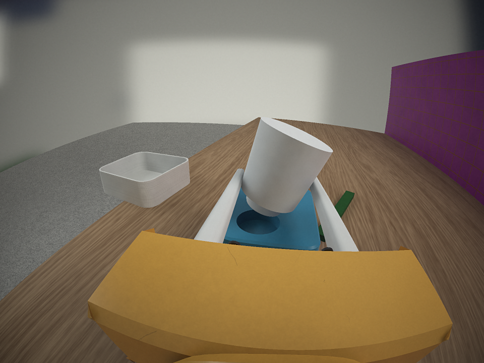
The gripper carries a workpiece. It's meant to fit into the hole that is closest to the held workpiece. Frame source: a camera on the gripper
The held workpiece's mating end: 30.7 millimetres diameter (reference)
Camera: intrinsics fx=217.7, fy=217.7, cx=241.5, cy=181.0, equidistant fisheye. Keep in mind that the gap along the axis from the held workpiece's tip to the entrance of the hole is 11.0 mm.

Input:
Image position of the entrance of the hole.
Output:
(258, 221)
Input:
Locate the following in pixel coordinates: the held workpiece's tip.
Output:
(263, 204)
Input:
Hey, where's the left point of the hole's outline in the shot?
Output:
(236, 219)
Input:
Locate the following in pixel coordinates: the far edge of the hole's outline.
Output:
(259, 209)
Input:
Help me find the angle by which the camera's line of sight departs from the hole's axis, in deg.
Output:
56°
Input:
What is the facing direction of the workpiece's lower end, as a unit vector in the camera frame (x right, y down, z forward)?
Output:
[-0.34, 0.84, 0.42]
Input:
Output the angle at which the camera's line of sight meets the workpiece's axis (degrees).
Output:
62°
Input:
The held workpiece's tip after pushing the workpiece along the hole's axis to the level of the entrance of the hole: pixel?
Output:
(262, 216)
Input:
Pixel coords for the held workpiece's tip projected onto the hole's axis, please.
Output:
(259, 209)
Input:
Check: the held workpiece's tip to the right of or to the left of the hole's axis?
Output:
right
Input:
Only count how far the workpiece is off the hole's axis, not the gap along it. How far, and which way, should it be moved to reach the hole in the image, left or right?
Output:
3.1 mm left
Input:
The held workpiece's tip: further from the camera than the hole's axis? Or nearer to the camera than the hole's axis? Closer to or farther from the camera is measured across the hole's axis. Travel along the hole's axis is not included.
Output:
further
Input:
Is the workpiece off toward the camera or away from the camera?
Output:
away from the camera
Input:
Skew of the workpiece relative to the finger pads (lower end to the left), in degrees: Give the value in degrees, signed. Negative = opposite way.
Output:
+19
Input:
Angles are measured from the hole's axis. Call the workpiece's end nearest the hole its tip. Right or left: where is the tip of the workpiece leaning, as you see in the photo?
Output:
left
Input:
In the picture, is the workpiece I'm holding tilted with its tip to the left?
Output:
Yes
